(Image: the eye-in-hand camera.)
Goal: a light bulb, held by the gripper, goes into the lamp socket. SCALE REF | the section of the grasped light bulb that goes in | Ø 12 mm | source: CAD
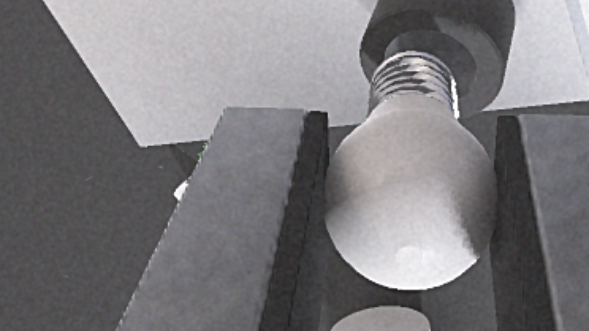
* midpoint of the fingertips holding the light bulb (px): [411, 177]
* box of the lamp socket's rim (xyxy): [384, 29, 476, 102]
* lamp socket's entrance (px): [430, 67]
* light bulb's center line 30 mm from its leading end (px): [410, 227]
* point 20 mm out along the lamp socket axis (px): [398, 170]
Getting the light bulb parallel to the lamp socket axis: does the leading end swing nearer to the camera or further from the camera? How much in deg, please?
nearer, 14°
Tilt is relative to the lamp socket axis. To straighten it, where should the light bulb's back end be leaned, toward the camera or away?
It should be leaned away from the camera.
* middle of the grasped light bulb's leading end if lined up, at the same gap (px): [423, 87]
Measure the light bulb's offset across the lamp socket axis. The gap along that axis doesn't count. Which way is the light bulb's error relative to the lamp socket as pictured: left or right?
Left
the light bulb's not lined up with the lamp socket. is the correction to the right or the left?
to the right
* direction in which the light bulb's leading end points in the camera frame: [0.03, -0.44, 0.90]
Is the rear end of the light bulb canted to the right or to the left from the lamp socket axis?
right
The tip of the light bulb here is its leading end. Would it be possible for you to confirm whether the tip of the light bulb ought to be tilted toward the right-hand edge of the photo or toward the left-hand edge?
It ought to be tilted toward the right-hand edge.
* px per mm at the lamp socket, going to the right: 7.1
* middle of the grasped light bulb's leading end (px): [413, 86]
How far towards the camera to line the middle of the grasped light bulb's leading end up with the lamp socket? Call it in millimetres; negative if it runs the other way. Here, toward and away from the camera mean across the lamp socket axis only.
0
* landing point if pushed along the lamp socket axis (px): [419, 66]
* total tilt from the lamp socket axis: 16°
